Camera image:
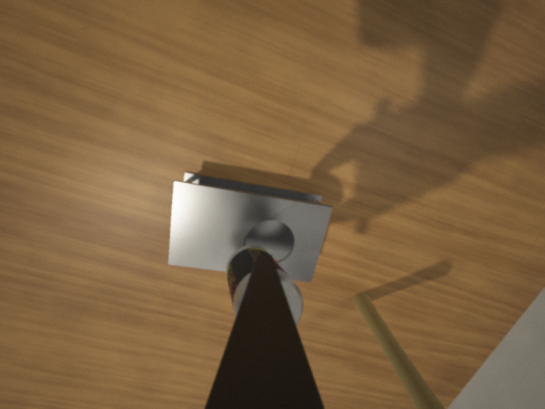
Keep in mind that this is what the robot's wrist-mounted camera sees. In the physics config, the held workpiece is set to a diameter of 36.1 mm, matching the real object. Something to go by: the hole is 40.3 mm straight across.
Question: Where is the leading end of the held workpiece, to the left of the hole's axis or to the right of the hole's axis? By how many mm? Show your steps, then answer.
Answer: Leading end at [249, 267], hole at [270, 242]
Gap along the axis ≈ 18.7 mm
Pushed straight in, it lands at [249, 254]
Its miss has a component of 21.4 px to the left
Scale that way ≈ 1.21 px/mm
Offset = 21.4 / 1.21 = 17.7 mm
=> Left, 17.7 mm

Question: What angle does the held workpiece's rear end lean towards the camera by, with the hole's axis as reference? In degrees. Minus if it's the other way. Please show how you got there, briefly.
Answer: Leading end at [249, 267]
10 mm back along its center line: [252, 272]
If it were straight, that would be at [249, 275]
The difference has a component of 2.5 px nearer to the camera
At about 1.2 px/mm, that's 2.5 / 1.2 = 2.1 mm
Its rear end leans asin(2.1 / 10) = 12° that way, so its leading end points further from the camera
=> 12

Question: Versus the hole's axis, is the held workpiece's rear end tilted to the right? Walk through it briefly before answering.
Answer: Leading end at [249, 267]
10 mm back along its center line: [252, 272]
If it were straight, that would be at [249, 275]
The difference has a component of 2.8 px to the right
At about 1.4 px/mm, that's 2.8 / 1.4 = 2.0 mm
Its rear end leans asin(2.0 / 10) = 12° that way, so its leading end points to the left
=> Yes

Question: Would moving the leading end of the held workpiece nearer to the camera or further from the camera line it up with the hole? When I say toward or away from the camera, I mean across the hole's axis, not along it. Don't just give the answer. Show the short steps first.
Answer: Leading end at [249, 267], hole at [270, 242]
Gap along the axis ≈ 18.7 mm
Pushed straight in, it lands at [249, 254]
Its miss has a component of 10.2 px further from the camera
Scale that way ≈ 1.08 px/mm
Offset = 10.2 / 1.08 = 9.4 mm
=> Nearer

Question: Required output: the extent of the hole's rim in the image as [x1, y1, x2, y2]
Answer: [245, 220, 294, 264]

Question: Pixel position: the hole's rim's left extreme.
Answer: [245, 245]

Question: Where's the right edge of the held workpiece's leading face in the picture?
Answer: [270, 264]

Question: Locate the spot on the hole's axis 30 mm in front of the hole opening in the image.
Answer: [273, 263]

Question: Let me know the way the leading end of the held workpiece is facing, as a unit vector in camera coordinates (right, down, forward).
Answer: [-0.24, -0.08, 0.97]

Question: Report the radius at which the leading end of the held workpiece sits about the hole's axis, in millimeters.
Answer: 20.0 mm
